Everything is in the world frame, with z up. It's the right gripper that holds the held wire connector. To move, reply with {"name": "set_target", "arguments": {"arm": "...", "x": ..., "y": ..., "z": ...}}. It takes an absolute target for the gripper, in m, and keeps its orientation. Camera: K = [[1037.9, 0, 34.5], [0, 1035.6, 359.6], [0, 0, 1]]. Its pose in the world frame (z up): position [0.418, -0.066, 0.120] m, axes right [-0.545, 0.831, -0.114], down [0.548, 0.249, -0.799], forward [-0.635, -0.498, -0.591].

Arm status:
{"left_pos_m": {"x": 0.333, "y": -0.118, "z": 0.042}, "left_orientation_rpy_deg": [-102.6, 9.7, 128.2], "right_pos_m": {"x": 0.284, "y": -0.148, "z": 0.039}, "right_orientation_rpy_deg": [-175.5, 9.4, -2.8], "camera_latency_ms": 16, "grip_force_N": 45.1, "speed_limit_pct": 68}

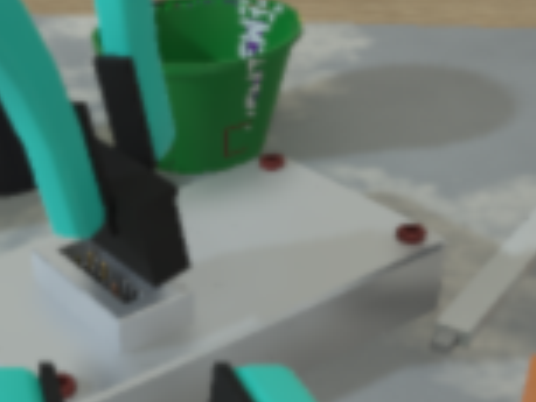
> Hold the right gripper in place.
{"name": "set_target", "arguments": {"arm": "right", "x": 0.284, "y": -0.148, "z": 0.039}}
